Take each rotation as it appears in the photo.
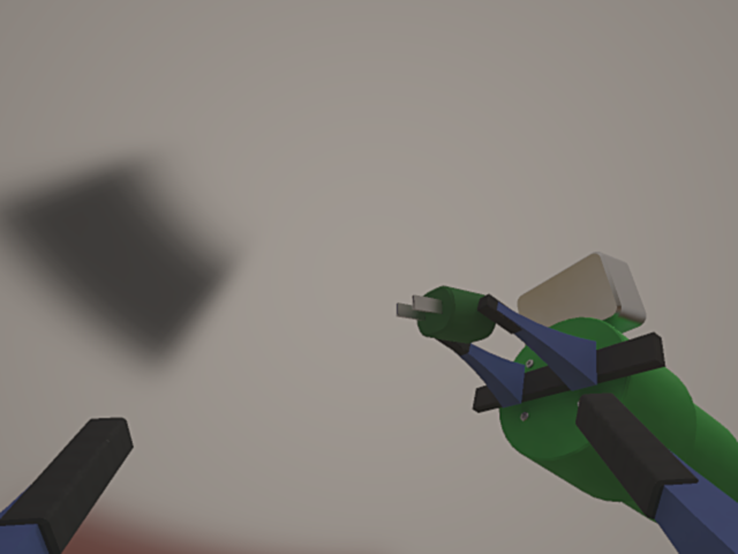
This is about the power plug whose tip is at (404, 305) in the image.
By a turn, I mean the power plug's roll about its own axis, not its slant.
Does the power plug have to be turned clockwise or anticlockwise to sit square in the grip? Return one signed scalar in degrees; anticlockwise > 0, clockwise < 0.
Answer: 7
